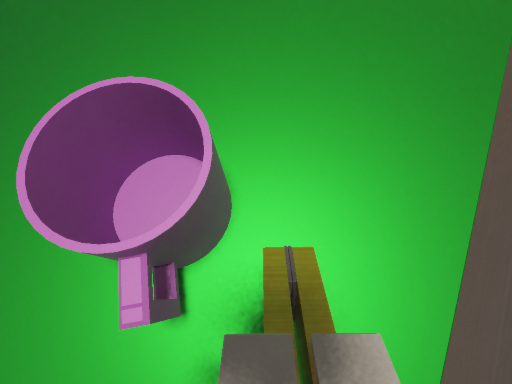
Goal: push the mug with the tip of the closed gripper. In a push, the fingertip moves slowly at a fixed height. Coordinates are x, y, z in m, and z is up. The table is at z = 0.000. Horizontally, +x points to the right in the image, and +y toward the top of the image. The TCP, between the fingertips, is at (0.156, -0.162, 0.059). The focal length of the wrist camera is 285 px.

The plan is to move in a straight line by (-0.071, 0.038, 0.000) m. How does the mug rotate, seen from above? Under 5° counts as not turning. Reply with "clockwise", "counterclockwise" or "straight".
straight
